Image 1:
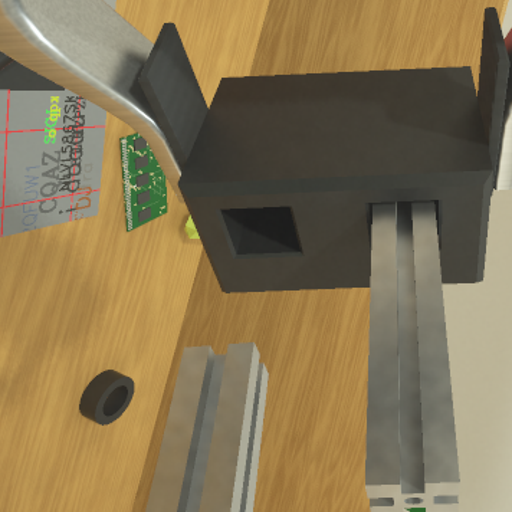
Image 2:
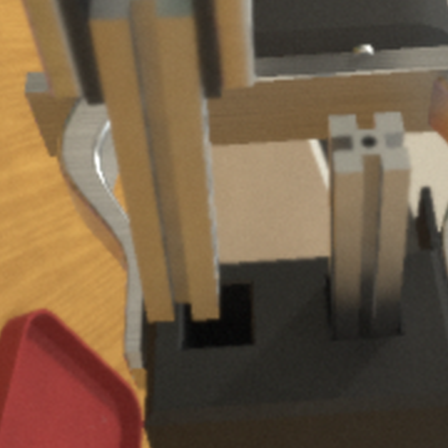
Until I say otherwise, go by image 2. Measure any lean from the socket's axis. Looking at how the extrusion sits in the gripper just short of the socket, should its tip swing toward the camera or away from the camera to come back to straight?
Its tip should swing 3° toward the camera.

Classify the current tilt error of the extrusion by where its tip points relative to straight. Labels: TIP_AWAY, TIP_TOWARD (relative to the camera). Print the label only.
TIP_AWAY

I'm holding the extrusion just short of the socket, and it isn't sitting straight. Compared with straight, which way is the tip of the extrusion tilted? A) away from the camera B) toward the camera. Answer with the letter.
A

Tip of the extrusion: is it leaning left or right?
Left.

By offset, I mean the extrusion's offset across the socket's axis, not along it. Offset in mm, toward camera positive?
6.3 mm

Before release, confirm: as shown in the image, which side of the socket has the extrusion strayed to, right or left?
Left

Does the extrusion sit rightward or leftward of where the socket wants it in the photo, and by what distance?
Leftward, 4.2 mm
